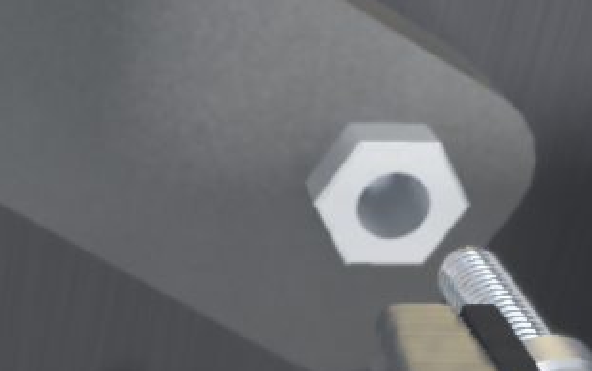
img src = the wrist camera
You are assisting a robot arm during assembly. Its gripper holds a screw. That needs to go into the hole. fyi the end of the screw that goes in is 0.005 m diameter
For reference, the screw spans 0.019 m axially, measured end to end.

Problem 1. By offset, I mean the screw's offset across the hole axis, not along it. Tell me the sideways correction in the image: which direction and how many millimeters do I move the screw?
Left, 2.0 mm
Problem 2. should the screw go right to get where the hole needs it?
no
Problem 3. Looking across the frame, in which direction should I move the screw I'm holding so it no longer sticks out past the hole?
To the left.
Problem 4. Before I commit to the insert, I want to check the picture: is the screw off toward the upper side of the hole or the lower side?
It's off toward the upper side in the picture.
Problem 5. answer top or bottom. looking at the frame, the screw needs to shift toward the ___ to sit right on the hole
bottom
